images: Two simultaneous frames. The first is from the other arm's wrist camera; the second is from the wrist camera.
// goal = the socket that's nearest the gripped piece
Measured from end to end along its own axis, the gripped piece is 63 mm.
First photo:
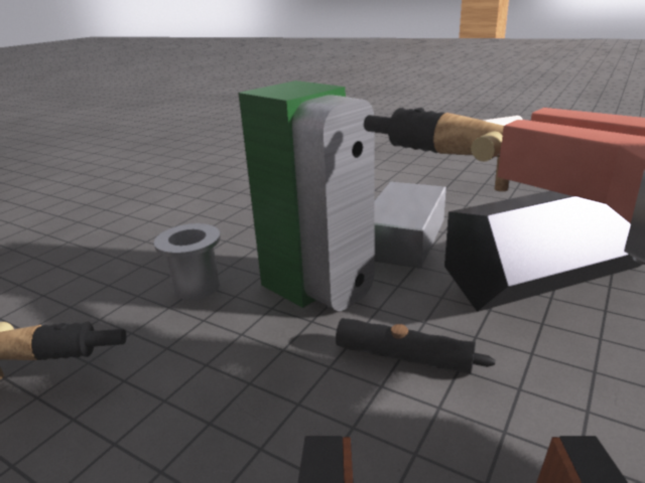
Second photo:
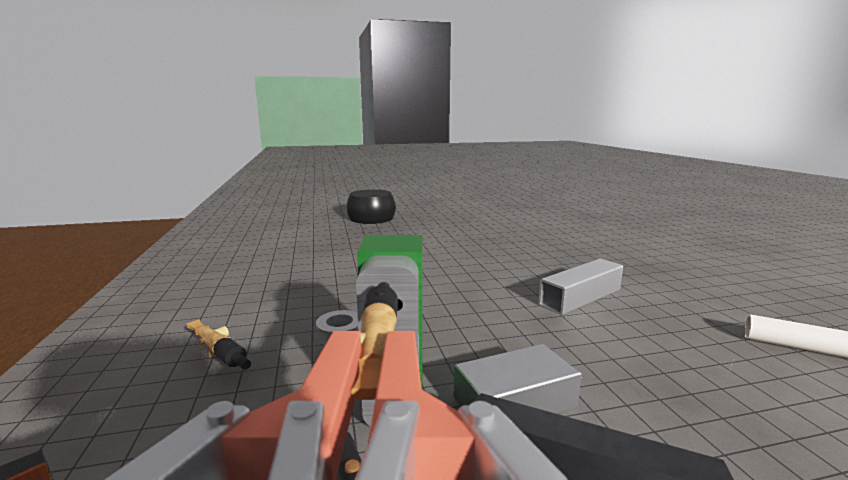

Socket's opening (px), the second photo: (396, 304)
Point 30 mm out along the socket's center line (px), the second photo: (389, 345)
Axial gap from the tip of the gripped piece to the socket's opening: 7.7 mm
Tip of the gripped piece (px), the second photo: (383, 287)

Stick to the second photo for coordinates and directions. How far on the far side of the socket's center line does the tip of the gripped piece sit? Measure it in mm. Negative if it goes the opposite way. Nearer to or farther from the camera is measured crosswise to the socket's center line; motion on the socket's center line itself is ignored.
-9.3

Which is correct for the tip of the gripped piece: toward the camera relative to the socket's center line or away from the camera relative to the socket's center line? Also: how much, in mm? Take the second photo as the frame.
Toward, 9.3 mm

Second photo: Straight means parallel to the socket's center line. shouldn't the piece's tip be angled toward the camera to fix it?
yes
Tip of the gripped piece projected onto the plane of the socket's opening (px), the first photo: (348, 119)
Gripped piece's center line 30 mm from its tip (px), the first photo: (460, 135)
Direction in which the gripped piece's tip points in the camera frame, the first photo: [-0.73, -0.26, 0.63]

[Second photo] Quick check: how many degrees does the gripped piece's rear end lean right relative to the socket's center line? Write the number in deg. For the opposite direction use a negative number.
1.8

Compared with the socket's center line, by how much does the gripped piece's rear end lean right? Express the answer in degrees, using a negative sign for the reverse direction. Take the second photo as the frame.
1.8
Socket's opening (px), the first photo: (357, 149)
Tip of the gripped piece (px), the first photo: (368, 123)
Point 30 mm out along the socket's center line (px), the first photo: (438, 167)
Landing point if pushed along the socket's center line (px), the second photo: (385, 279)
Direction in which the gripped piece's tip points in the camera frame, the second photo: [-0.04, -0.27, 0.96]
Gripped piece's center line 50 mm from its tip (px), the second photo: (372, 362)

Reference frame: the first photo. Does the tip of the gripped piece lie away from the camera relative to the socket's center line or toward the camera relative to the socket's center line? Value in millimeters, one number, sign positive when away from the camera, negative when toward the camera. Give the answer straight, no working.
-7.0

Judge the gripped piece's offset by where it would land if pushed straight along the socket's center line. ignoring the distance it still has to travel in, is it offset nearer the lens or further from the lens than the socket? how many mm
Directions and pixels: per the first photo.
nearer the lens, 7.0 mm
